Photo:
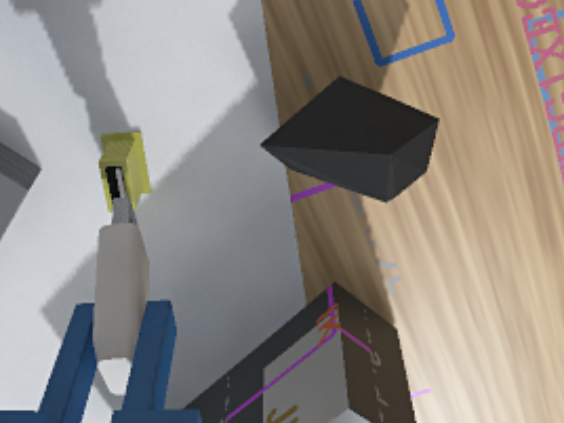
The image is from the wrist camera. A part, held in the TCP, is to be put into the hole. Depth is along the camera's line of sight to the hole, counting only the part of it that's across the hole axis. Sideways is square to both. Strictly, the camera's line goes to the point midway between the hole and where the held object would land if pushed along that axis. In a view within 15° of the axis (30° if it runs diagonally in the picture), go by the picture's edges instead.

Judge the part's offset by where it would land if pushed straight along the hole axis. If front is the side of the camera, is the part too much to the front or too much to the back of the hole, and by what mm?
Too much to the back, 2.7 mm.
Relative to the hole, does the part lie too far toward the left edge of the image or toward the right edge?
It lies too far toward the right edge.
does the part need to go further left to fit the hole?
yes
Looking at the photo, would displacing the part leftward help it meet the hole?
Yes
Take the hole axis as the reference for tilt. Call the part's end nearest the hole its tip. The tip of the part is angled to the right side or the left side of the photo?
It is angled to the left side.
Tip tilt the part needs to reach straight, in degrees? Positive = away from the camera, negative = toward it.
+13°
